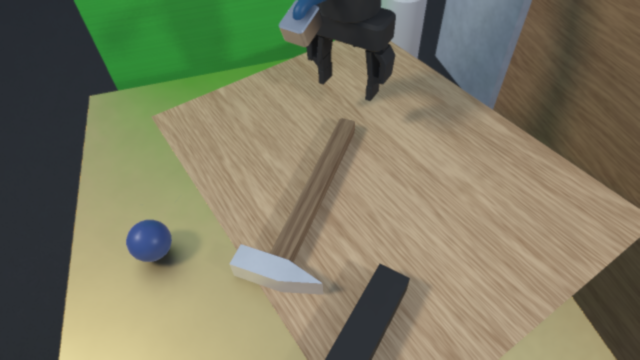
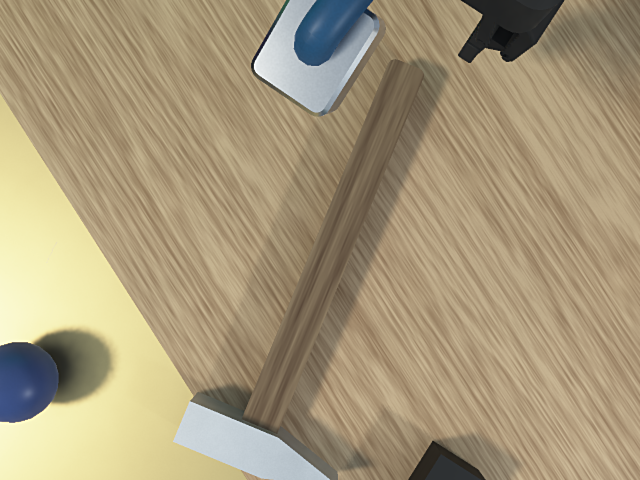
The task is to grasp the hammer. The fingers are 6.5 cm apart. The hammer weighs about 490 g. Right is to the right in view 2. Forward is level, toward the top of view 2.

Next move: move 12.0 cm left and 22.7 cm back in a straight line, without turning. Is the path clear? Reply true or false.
true
